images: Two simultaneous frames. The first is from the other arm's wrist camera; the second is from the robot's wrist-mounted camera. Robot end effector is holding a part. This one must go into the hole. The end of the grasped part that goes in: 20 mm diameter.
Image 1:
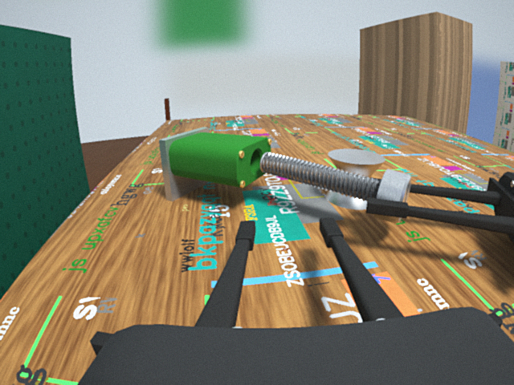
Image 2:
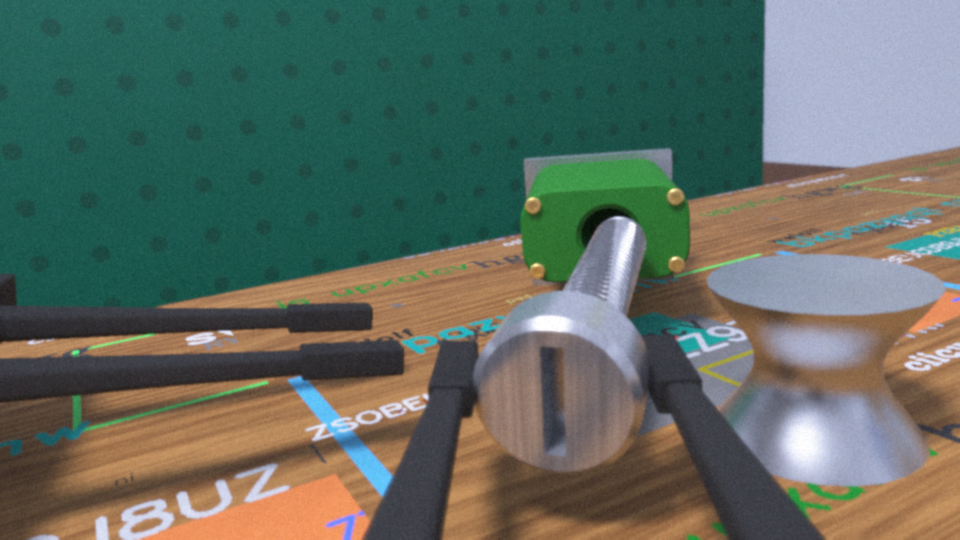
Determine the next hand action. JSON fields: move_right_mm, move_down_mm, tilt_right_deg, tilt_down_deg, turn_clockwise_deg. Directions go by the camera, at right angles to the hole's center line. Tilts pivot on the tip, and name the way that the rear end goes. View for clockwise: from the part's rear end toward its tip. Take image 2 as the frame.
{"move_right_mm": -3.8, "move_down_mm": -0.4, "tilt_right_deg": 9, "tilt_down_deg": -3, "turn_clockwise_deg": 0}
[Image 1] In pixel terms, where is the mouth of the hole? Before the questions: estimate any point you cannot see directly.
(257, 161)
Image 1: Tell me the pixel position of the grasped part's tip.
(265, 162)
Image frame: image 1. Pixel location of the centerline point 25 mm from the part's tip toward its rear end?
(288, 168)
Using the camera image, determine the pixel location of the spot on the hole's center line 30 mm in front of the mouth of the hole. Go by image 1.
(287, 165)
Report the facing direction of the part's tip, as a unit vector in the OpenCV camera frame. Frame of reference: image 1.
[-0.79, -0.26, 0.56]
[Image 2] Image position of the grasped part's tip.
(619, 241)
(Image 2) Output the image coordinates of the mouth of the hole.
(608, 236)
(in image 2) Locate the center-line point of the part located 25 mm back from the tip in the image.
(611, 261)
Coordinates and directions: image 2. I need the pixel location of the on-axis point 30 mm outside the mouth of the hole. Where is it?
(612, 255)
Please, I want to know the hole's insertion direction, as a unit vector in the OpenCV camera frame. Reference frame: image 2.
[0.13, -0.26, 0.96]
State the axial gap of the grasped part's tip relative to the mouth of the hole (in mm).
7
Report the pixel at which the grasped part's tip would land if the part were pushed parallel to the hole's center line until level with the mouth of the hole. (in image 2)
(618, 237)
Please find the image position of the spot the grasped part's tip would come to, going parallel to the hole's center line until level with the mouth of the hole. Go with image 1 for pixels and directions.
(258, 161)
